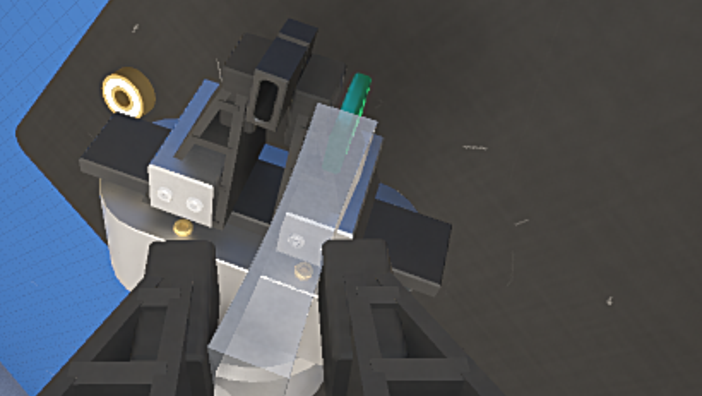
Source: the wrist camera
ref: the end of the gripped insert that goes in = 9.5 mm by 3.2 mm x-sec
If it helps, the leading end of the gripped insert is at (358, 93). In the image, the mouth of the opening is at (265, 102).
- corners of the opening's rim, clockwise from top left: (260, 79), (278, 85), (269, 124), (252, 118)
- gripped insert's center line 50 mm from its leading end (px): (265, 332)
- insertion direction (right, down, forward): [0.30, -0.61, 0.74]
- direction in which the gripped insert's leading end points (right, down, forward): [0.33, -0.69, 0.64]
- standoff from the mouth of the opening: 3 mm
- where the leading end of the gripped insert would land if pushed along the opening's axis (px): (362, 83)
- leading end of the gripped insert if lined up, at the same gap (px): (259, 111)

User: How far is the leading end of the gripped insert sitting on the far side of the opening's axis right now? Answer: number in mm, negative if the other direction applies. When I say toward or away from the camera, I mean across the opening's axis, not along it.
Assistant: -14

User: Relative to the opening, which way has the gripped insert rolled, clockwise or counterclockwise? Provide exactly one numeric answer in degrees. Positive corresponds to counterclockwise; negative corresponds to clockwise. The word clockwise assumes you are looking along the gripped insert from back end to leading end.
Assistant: 3

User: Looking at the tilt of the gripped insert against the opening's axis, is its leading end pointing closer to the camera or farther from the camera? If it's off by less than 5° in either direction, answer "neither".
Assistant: closer

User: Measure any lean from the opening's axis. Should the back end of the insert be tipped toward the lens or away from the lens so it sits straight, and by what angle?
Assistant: Toward the lens, 8°

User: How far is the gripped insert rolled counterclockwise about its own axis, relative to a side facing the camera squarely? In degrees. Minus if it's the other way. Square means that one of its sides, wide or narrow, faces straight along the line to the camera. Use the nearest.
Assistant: 5

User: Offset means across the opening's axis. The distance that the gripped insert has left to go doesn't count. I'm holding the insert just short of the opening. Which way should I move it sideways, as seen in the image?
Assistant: Left.

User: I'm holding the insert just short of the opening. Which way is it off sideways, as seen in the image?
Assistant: Right.
